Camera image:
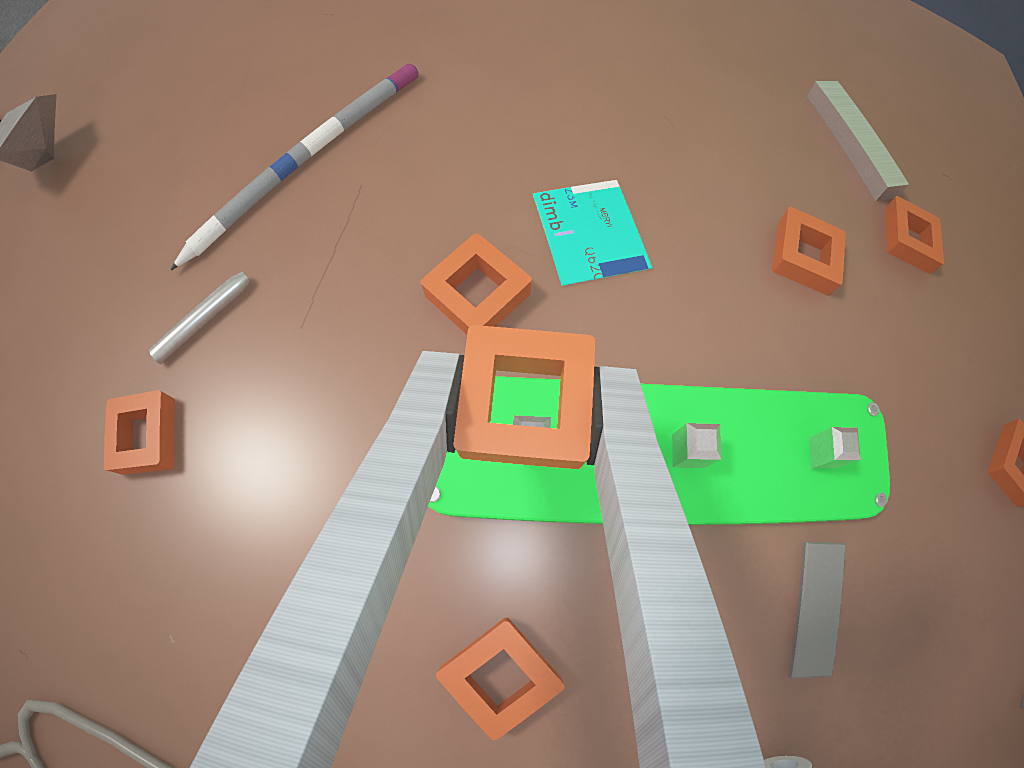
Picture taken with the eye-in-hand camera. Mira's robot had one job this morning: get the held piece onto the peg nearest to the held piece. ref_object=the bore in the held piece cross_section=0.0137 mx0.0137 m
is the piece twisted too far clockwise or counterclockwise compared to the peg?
clockwise

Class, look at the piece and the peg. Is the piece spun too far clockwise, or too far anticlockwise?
clockwise

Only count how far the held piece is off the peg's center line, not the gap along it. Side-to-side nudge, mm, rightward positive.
2 mm

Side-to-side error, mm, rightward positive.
-2 mm

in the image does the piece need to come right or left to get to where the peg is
right
